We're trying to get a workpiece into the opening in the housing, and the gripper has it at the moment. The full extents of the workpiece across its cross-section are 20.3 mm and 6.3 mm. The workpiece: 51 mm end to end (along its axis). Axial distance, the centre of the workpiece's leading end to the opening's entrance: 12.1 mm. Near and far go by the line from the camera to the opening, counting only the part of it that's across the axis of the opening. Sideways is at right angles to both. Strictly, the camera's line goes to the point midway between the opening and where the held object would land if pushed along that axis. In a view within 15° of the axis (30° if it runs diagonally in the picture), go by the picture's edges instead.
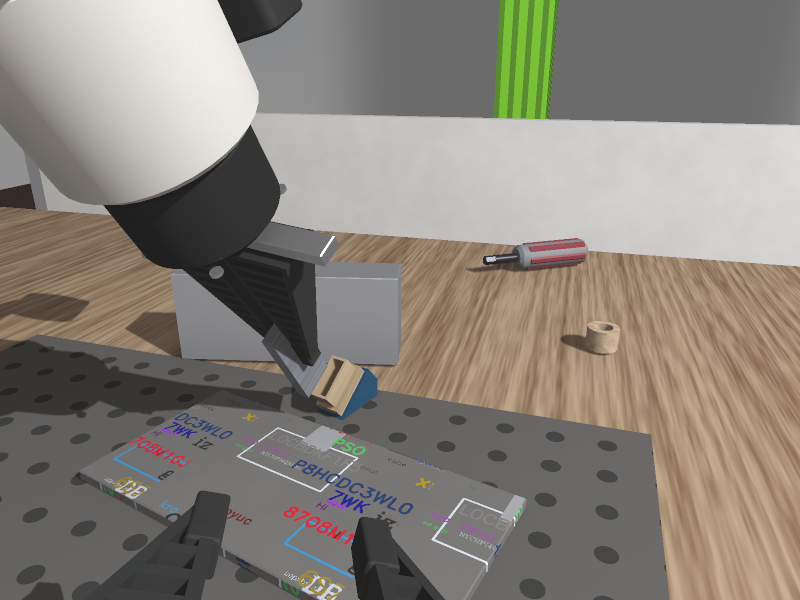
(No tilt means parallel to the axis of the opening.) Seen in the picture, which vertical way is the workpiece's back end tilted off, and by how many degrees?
Up, 9°
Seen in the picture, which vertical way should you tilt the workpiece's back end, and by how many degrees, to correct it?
Down, 9°
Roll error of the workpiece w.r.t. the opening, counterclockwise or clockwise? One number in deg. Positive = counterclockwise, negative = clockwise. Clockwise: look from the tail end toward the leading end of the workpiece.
2
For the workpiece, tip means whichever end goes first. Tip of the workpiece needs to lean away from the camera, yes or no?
No
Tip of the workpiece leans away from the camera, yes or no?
Yes
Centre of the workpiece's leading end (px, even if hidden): (313, 380)
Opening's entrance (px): (329, 376)
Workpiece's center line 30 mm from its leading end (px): (294, 350)
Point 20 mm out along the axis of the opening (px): (312, 360)
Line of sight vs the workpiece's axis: 37°
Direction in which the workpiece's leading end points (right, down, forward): [0.22, 0.60, 0.77]
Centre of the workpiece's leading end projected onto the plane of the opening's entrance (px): (324, 389)
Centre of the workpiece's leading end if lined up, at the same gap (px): (319, 367)
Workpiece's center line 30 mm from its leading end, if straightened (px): (285, 354)
